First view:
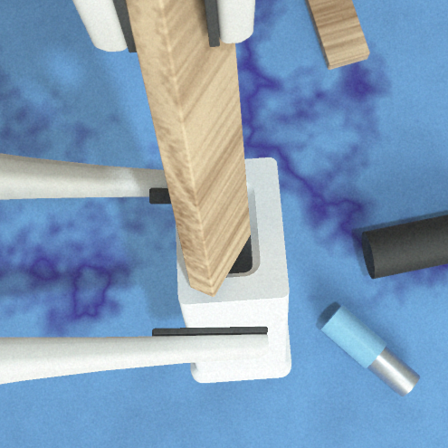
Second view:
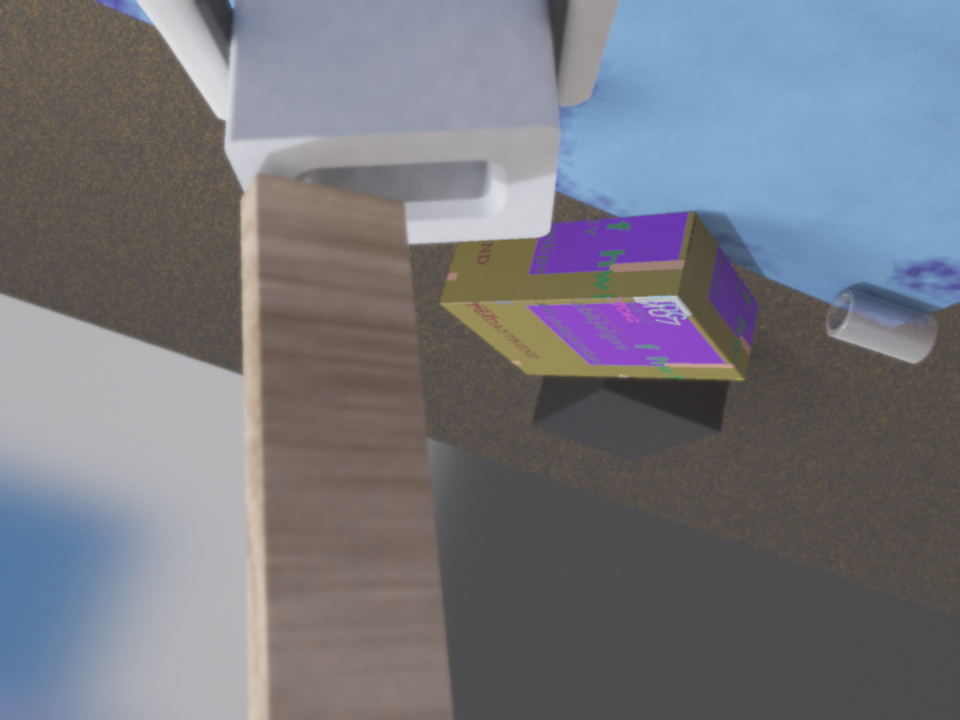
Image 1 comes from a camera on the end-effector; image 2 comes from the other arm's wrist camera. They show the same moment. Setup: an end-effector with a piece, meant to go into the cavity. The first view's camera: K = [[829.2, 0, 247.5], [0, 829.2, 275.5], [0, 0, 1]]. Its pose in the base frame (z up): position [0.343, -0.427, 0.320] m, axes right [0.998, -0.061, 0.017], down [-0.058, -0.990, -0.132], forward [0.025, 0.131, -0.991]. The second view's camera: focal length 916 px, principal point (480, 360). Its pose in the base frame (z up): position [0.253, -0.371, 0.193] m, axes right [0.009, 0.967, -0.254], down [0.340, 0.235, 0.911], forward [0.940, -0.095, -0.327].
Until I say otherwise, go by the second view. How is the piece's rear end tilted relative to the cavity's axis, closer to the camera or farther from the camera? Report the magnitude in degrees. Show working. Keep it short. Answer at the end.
If it were straight, the piece would be seen about 59° from end-on
It's seen about 57° from end-on
Its rear end leans 59 - 57 = 2° closer to the camera, so its leading end points farther from the camera
=> Closer, 2°

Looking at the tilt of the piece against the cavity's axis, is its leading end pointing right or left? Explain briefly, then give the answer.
Leading end at (324, 198)
50 mm back along its center line: (351, 675)
If it were straight, that would be at (317, 678)
The difference has a component of 34.2 px right
At about 11.28 px/mm, that's 34.2 / 11.28 = 3.0 mm
Its rear end leans asin(3.0 / 50) = 3° that way, so its leading end points left
=> Left

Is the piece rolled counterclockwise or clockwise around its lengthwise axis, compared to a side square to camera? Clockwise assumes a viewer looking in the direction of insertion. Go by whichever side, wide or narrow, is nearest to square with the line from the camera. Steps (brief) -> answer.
Across its leading end, its midline runs from (252, 184) to (391, 211)
Square to the camera, that would run from (249, 200) to (397, 196)
So it's rolled about 22° clockwise
=> Clockwise

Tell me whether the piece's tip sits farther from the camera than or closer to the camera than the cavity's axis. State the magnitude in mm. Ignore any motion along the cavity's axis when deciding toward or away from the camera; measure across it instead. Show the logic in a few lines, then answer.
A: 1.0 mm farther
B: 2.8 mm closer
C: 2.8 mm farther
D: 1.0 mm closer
The second view: leading end at (324, 198), cavity at (402, 194)
The first view: leading end at (221, 260), cavity at (229, 228)
Let g be the gap along the axis, d the offset away from the second view's camera, and s the offset to the right in the second view
s ≈ -8.6 mm
In the second view it looks 0.4 mm out along the axis: 0.85 g + 0.52 d + 0.03 s = 0.4
In the first view it looks -2.4 mm across the axis (right is positive): 0.99 d + 0.16 s = -2.4
Solving: g = 1.4 mm, d = -1.0 mm
=> D

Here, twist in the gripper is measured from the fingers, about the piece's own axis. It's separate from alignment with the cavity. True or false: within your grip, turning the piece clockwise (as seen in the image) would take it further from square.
True

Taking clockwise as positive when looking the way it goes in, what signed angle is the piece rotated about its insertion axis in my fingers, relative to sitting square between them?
30°

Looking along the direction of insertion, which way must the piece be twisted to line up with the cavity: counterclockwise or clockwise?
counterclockwise

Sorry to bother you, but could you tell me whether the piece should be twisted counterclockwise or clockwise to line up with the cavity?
Counterclockwise
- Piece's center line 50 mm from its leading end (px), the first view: (197, 103)
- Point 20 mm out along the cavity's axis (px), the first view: (224, 179)
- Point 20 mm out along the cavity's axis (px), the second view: (405, 359)
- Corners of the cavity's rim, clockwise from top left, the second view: (304, 177), (492, 167), (492, 210), (319, 218)
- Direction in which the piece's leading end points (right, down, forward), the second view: [-0.11, -0.92, 0.38]
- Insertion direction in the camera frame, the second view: [-0.05, -0.93, 0.36]
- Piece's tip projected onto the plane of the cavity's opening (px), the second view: (324, 187)
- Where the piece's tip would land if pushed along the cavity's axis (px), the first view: (221, 263)

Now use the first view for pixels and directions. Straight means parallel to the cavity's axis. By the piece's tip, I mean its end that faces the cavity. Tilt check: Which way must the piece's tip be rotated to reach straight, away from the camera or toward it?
The tip must be rotated 4° away from the camera.

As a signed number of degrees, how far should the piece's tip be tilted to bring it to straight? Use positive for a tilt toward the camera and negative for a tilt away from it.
-4°
